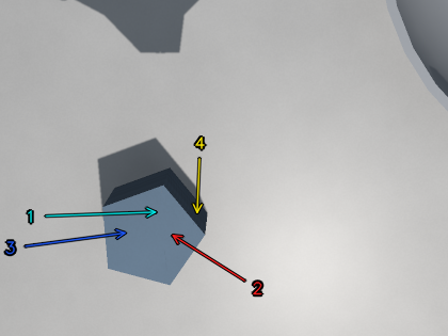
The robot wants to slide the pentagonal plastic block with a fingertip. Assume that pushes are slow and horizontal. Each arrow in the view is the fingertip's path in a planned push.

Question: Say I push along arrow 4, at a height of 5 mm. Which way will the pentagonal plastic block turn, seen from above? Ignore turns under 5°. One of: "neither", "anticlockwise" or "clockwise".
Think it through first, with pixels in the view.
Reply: The push goes from [199, 158] to [197, 212].
In the view, it goes mostly down.
The center of mass is at [153, 225]. Projected to the push's height, it's at [156, 218].
The push's line passes right of the center of mass.
Pushing down, right of the center of mass, turns it clockwise.
Answer: clockwise
